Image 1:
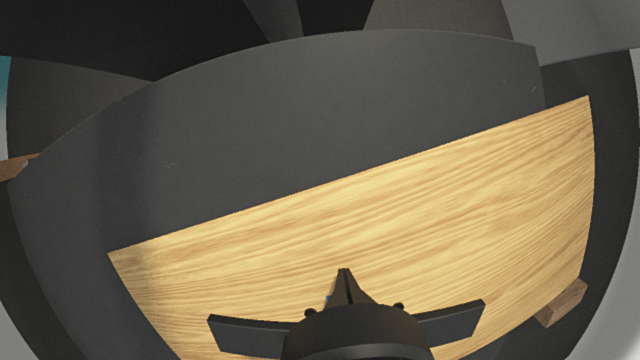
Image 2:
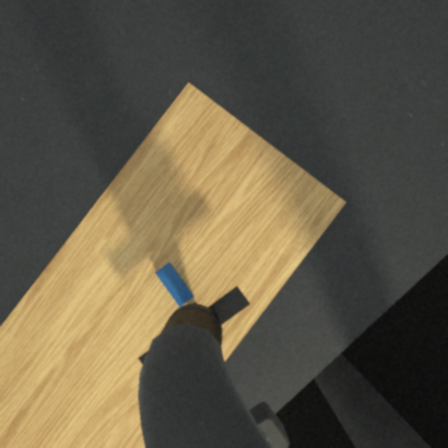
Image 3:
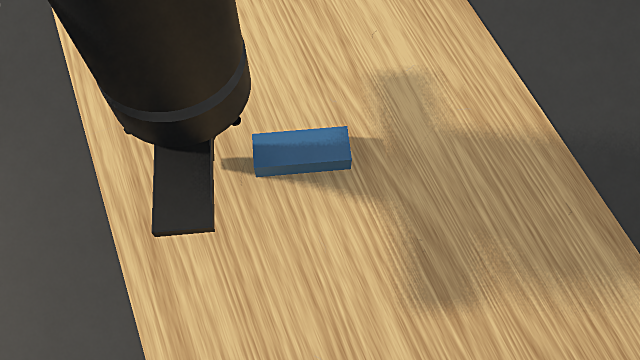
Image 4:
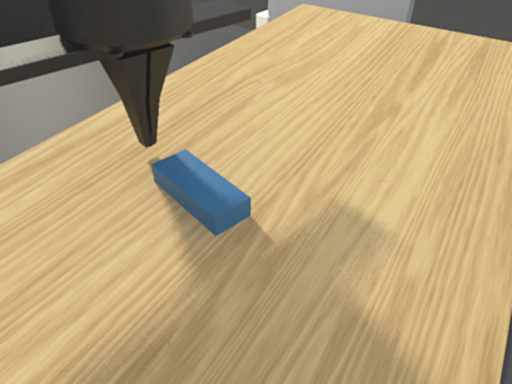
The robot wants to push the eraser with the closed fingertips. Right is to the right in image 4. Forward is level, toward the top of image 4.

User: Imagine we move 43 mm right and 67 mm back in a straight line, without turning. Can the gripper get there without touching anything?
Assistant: No
